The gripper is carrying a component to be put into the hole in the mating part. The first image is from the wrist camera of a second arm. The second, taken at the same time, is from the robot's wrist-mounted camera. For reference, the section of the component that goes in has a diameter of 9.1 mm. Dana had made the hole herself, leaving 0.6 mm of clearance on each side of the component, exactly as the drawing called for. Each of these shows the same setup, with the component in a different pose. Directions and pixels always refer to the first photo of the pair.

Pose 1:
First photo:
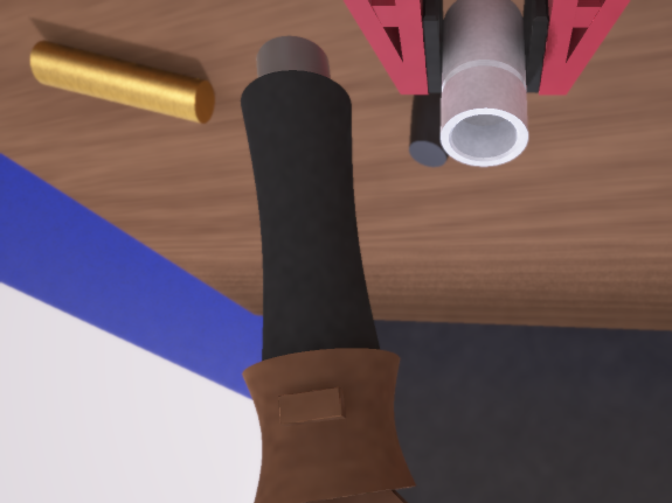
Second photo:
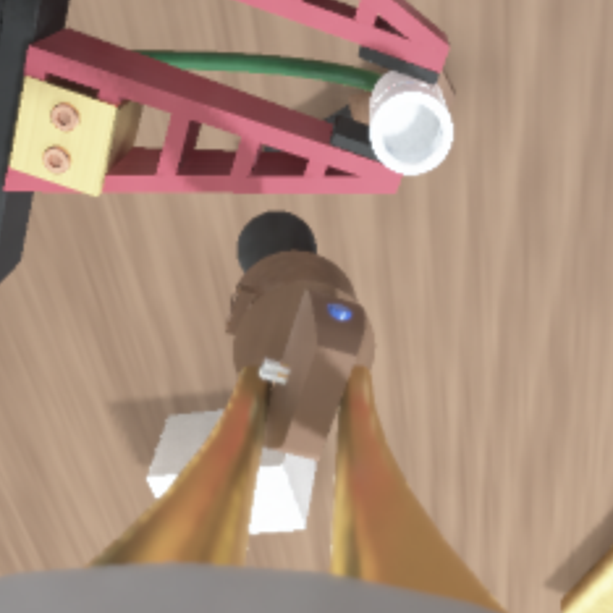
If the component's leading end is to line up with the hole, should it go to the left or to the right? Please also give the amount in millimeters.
Right, 27.4 mm
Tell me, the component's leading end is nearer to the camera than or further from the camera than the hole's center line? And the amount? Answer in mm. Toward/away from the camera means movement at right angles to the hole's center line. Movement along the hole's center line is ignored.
Nearer, 12.7 mm

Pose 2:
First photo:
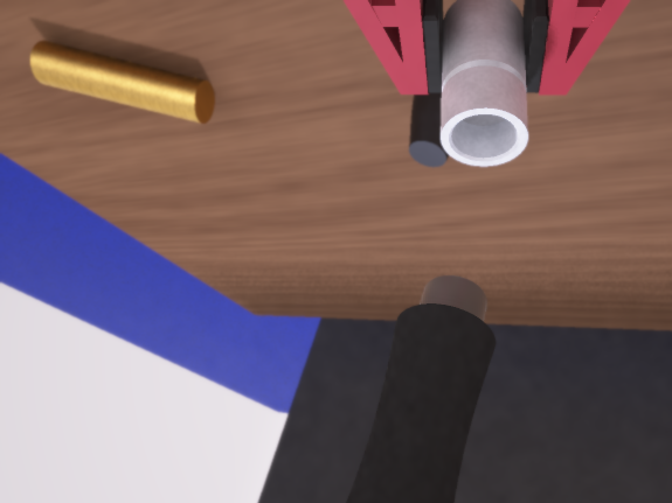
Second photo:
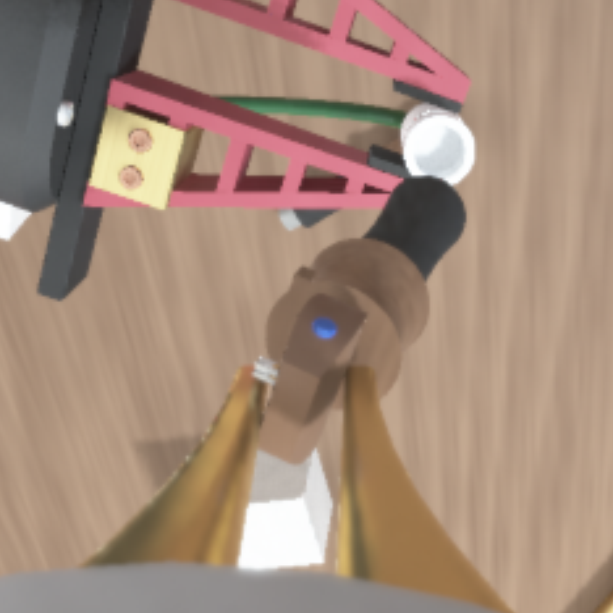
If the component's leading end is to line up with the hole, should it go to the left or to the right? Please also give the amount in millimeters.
Right, 4.2 mm
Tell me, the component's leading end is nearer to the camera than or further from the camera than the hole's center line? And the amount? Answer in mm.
Nearer, 1.4 mm

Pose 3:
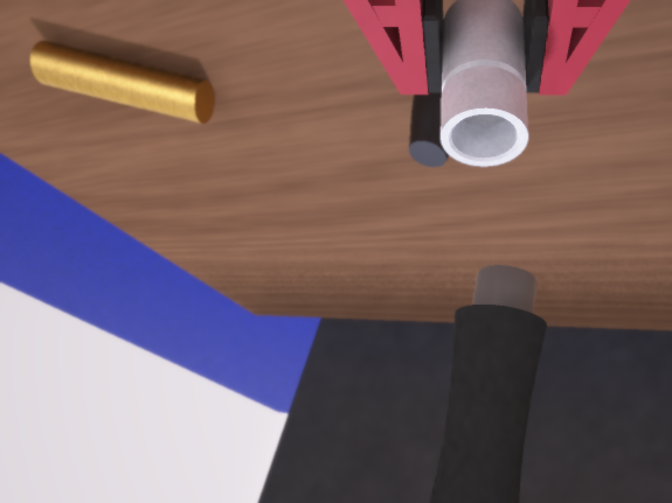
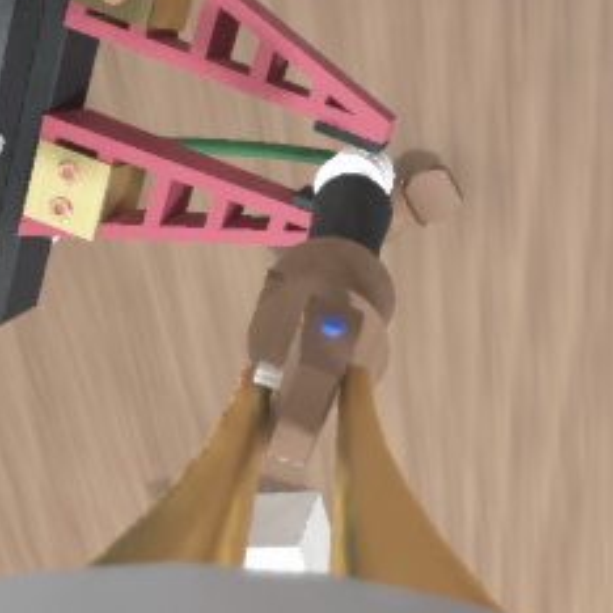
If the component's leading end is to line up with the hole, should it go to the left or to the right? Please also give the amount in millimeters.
Left, 3.1 mm
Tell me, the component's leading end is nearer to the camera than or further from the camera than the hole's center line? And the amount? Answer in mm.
Further, 3.2 mm

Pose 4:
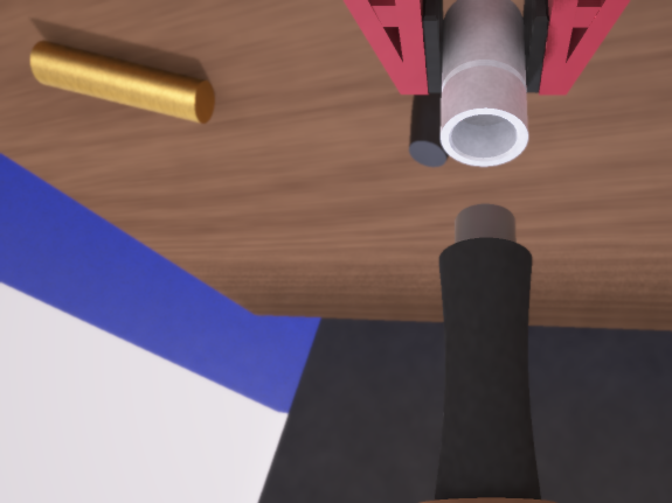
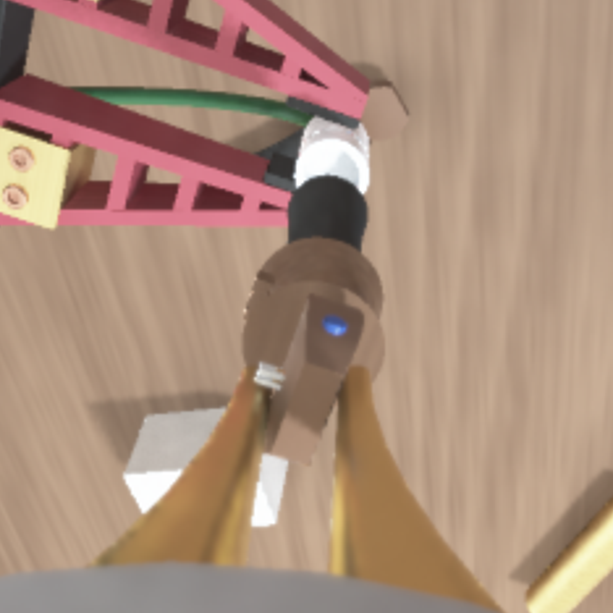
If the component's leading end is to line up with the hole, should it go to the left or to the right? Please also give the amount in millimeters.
0.0 mm
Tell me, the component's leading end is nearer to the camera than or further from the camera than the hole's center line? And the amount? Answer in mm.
0.0 mm
